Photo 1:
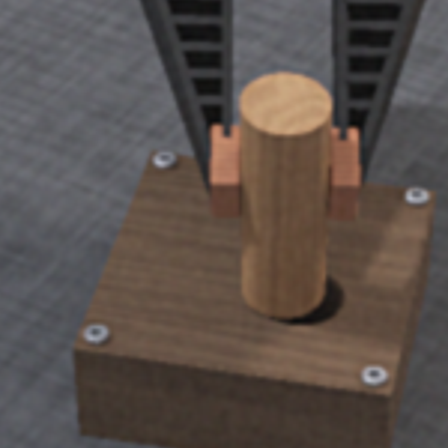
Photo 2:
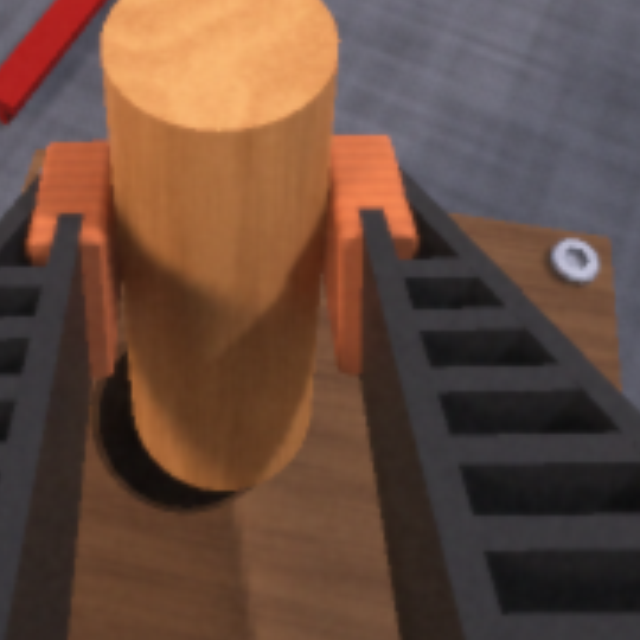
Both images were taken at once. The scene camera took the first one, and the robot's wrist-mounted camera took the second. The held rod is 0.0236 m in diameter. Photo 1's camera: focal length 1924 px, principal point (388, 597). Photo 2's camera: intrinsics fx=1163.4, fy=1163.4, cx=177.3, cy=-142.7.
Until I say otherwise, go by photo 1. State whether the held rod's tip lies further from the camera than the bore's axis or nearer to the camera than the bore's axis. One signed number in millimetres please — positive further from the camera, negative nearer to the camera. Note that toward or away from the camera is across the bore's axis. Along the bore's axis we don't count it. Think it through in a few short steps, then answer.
Photo 1: tip at (283, 287), bore at (299, 296)
Photo 2: tip at (221, 399), bore at (187, 408)
Let g be the gap along the axis, d the offset away from photo 1's camera, and s the offset to the right in photo 1
s ≈ -4.7 mm
In photo 1 it looks 2.2 mm out along the axis: 0.77 g + 0.64 d = 2.2
In photo 2 it looks 0.6 mm out along the axis: 0.38 g - 0.92 d + 0.11 s = 0.6
Solving: g = 2.9 mm, d = 0.0 mm
Answer: 0.0
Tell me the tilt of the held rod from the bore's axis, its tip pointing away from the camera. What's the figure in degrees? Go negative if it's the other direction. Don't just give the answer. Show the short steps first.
Tip at (283, 287)
50 mm back along its center line: (285, 153)
If it were straight, that would be at (287, 140)
The difference has a component of 12.5 px nearer to the camera
At about 2.24 px/mm, that's 12.5 / 2.24 = 5.6 mm
Its back end leans asin(5.6 / 50) = 6° that way, so its tip points further from the camera
Answer: +6
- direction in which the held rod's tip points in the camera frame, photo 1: [-0.05, 0.58, 0.82]
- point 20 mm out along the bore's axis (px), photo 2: (181, 339)
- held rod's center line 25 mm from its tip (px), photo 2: (221, 288)
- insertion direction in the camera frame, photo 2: [0.04, 0.74, 0.67]
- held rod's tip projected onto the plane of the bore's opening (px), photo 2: (222, 408)
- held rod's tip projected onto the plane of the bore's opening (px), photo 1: (282, 295)
